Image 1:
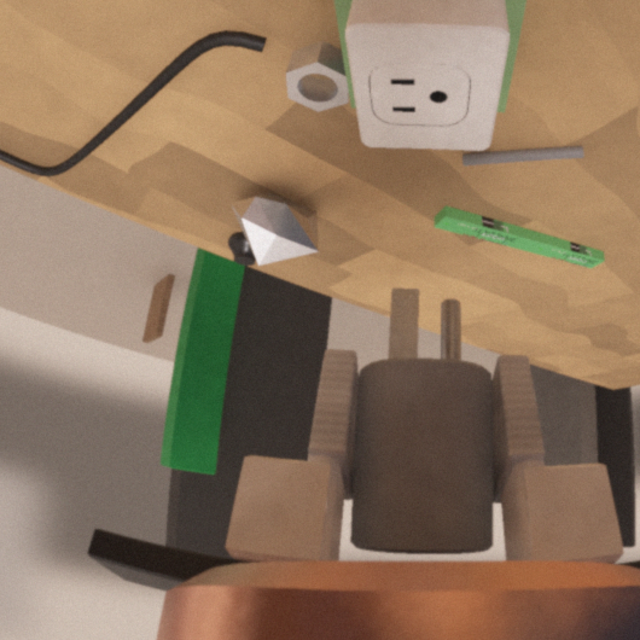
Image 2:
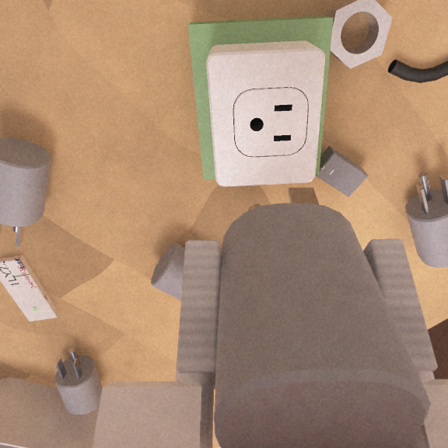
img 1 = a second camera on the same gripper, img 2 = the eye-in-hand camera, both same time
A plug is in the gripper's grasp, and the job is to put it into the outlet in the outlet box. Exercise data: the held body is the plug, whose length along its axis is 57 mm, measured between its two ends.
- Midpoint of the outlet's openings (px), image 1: [419, 96]
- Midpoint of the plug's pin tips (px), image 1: [426, 300]
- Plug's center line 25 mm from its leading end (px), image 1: [424, 403]
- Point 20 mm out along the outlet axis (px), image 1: [416, 145]
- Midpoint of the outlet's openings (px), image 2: [270, 123]
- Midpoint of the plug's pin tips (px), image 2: [278, 210]
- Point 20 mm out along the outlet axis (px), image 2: [275, 139]
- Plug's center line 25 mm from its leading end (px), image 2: [290, 274]
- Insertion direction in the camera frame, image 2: [-0.02, -0.55, 0.83]
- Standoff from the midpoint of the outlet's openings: 68.3 mm
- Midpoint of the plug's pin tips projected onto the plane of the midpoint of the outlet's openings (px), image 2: [260, 130]
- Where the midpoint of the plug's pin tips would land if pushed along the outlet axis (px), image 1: [433, 91]
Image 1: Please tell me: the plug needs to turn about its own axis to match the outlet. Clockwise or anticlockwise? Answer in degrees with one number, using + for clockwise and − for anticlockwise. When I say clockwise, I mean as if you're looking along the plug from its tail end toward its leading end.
-2
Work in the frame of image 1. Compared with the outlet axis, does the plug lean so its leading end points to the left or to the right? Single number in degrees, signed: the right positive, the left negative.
-1
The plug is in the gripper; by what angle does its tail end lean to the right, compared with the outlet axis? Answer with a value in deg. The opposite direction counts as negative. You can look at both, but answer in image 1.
1
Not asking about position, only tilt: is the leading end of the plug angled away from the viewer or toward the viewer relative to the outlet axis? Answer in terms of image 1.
Away
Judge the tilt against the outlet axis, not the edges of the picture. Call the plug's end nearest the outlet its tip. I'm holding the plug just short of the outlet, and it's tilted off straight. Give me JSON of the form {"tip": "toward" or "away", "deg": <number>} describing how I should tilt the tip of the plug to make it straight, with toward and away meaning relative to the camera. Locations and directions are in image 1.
{"tip": "toward", "deg": 3}
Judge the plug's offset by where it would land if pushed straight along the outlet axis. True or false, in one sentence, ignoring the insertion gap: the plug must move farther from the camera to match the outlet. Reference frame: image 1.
True, it must move farther from the camera.
